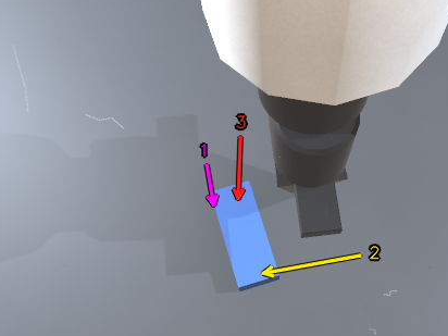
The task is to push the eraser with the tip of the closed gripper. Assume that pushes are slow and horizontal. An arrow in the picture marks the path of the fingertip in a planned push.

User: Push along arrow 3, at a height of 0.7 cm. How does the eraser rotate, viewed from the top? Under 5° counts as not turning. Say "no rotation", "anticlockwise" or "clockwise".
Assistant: no rotation
